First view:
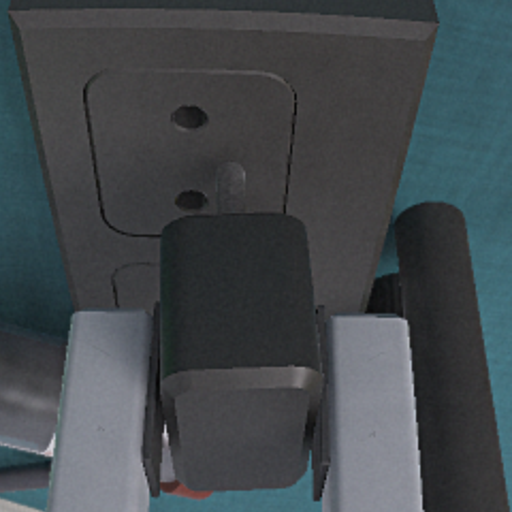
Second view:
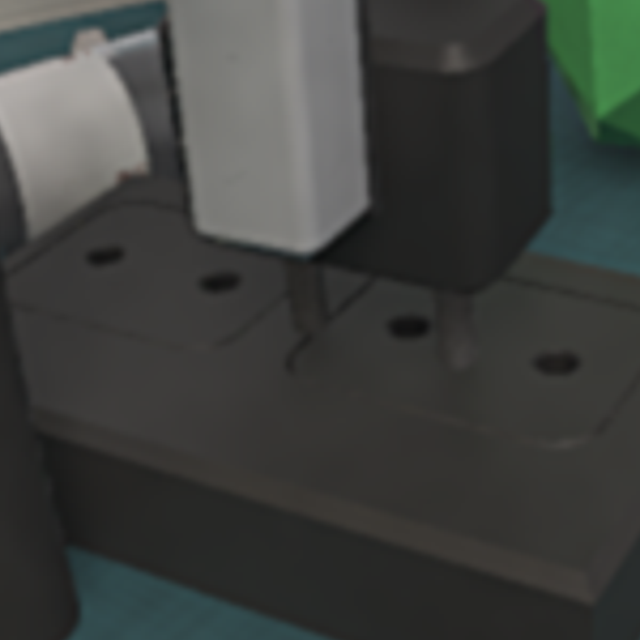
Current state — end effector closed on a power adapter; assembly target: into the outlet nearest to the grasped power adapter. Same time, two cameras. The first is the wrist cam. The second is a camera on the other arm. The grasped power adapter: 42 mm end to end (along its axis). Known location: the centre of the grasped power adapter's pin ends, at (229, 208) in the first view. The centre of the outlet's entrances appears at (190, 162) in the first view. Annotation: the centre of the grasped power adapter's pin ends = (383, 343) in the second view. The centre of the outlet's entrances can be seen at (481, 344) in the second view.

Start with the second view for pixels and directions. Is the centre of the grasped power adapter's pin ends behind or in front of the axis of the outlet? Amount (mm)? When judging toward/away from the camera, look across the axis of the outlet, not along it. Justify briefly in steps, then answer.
The second view: tip at (383, 343), outlet at (481, 344)
The first view: tip at (229, 208), outlet at (190, 162)
Let g be the gap along the axis, d the offset away from the second view's camera, and s the offset to the right in the second view
s ≈ -11.2 mm
In the second view it looks 0.4 mm out along the axis: 0.85 g + 0.52 d + 0.02 s = 0.4
In the first view it looks 6.9 mm across the axis (right is positive): -0.83 d - 0.55 s = 6.9
Solving: g = 1.3 mm, d = -0.9 mm
Final answer: 0.9 mm in front
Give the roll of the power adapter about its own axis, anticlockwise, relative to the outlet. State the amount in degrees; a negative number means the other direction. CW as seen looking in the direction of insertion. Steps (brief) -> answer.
Across its tip, its midline runs from (296, 323) to (475, 364)
Matched to the outlet, that would run from (298, 322) to (473, 366)
So it's rolled about 1° anticlockwise
Final answer: 1
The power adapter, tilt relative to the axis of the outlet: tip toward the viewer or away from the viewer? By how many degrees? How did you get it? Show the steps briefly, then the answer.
If it were straight, the power adapter would be seen about 59° from end-on
It's seen about 55° from end-on
Its rear end leans 59 - 55 = 4° toward the viewer, so its tip points away from the viewer
Final answer: 4° away
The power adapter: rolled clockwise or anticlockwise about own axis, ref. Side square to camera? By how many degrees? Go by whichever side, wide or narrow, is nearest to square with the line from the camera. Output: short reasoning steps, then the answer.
Across its tip, its midline runs from (296, 323) to (475, 364)
Square to the camera, that would run from (282, 354) to (483, 332)
So it's rolled about 32° clockwise
Final answer: 32° clockwise
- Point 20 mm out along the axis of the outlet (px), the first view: (183, 265)
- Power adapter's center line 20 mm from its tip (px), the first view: (234, 309)
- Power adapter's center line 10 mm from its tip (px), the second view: (375, 269)
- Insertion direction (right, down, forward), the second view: [0.03, 0.80, 0.60]
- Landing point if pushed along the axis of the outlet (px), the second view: (383, 352)
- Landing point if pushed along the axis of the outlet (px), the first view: (229, 202)
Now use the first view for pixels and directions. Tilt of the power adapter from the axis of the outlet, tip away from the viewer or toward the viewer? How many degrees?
0°
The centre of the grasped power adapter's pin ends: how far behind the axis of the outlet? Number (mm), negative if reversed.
9.1
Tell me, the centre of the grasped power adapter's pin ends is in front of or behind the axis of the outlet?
Behind
